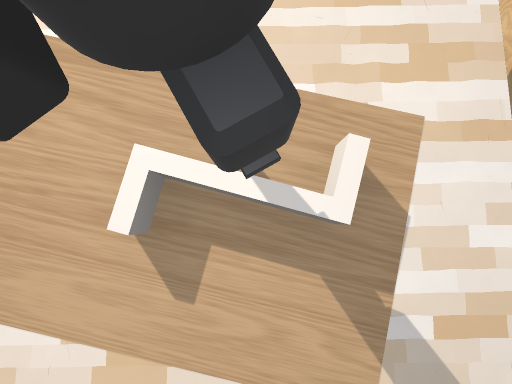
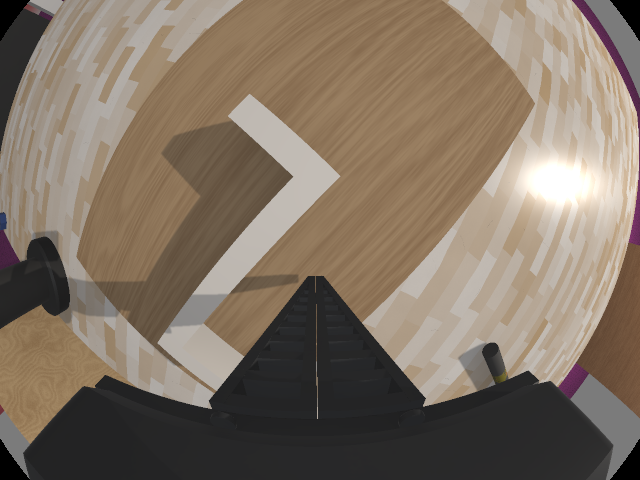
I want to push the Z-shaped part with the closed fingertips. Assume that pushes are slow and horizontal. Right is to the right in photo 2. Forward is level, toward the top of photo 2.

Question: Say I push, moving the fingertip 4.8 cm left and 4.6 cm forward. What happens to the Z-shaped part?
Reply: It slides, and turns counterclockwise by about 25° (seen from above).

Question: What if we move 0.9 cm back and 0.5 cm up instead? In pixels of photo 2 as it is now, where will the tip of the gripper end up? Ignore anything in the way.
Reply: (315, 297)

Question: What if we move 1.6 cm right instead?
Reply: (343, 279)

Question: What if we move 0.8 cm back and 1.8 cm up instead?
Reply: (316, 307)

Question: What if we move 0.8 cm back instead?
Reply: (315, 293)

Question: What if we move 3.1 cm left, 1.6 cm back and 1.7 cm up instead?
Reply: (258, 317)
